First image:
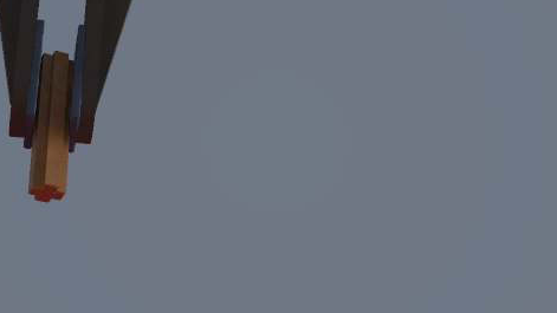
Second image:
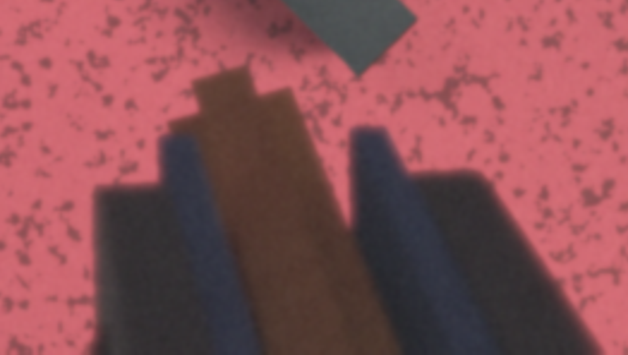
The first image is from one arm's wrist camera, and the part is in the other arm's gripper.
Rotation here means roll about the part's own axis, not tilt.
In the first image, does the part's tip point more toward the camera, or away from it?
toward
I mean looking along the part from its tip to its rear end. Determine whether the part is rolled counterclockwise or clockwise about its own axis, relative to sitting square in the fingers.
clockwise
